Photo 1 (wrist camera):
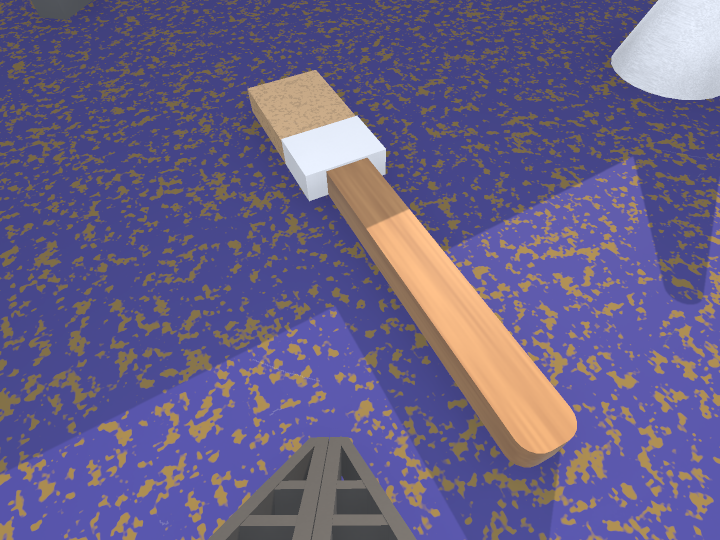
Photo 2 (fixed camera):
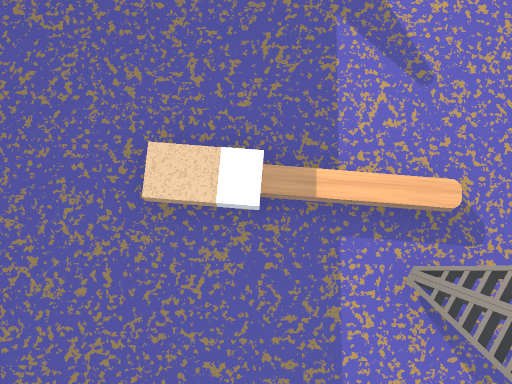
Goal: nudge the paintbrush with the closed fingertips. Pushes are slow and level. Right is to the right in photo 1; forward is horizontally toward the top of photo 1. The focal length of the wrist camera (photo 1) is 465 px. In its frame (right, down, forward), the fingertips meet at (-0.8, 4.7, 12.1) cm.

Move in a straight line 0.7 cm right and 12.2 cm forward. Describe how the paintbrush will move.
It slides along with almost no turn.
